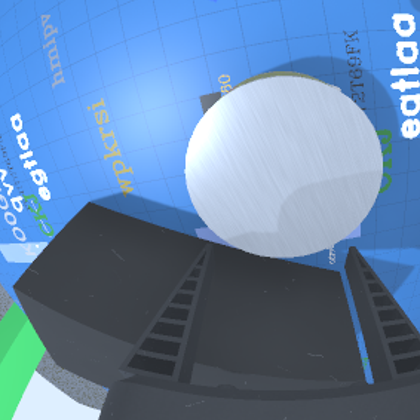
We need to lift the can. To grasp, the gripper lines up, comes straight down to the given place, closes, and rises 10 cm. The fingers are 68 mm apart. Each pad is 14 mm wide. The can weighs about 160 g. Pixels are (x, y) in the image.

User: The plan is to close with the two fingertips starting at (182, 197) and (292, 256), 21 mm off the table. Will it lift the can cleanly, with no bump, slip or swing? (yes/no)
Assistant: no
